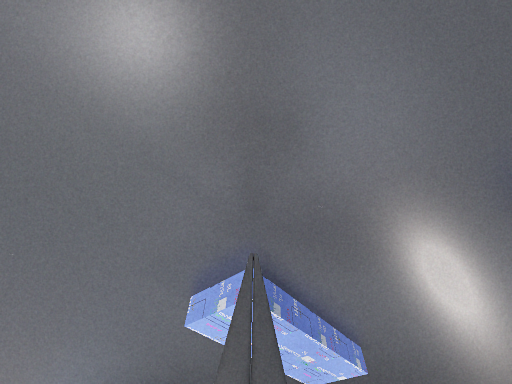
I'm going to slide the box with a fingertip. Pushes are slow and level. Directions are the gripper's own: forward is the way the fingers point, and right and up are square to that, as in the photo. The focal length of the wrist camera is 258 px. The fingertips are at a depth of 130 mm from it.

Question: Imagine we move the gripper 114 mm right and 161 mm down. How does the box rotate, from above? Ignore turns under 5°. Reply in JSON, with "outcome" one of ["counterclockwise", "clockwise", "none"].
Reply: {"outcome": "none"}

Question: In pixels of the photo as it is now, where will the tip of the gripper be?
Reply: (379, 373)
